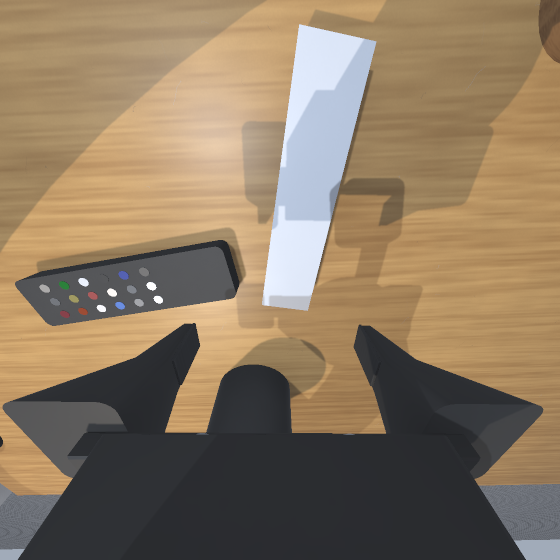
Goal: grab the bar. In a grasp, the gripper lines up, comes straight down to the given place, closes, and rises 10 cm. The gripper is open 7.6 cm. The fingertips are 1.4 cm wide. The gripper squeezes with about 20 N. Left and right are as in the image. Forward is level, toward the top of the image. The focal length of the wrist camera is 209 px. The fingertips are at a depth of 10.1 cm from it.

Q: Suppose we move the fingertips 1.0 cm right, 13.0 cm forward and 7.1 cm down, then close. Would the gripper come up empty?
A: No.

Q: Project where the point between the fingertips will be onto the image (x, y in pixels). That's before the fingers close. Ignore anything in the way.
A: (296, 40)

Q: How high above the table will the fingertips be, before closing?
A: 0.7 cm

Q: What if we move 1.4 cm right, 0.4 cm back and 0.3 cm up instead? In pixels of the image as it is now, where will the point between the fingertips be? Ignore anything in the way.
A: (306, 345)

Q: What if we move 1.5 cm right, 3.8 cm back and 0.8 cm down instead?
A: (303, 374)

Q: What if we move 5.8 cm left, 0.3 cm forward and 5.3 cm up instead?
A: (40, 474)

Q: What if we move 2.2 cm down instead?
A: (277, 309)

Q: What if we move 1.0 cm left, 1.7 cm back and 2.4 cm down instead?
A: (262, 330)

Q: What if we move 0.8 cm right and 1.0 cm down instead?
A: (291, 321)

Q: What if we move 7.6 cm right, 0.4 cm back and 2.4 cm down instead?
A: (404, 311)

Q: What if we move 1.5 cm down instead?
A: (277, 316)
